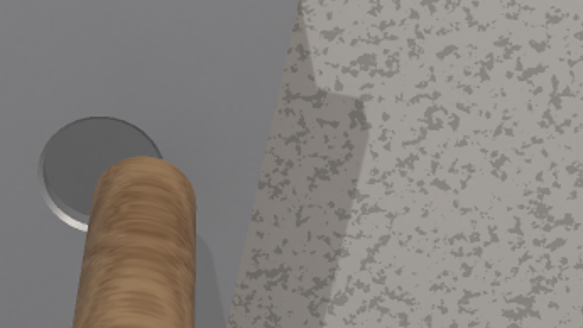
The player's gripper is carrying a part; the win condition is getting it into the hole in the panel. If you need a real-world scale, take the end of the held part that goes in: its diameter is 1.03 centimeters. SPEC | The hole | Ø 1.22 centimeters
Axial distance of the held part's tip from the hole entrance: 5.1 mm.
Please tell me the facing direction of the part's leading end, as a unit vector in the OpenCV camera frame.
[0.05, -0.26, 0.96]
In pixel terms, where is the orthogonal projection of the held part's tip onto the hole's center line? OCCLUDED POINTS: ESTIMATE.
(98, 199)
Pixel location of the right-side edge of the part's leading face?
(195, 210)
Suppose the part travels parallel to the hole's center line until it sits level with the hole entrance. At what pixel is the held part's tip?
(146, 179)
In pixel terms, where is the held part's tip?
(144, 204)
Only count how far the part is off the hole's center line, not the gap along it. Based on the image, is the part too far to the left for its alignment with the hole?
No
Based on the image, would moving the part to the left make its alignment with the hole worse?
No
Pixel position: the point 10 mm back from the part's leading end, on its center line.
(139, 256)
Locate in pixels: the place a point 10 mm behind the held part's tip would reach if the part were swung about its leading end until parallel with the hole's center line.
(139, 256)
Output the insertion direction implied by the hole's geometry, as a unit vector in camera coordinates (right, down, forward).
[0.06, -0.27, 0.96]
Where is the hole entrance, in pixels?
(101, 175)
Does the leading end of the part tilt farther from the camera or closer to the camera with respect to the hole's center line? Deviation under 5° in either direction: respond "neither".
neither
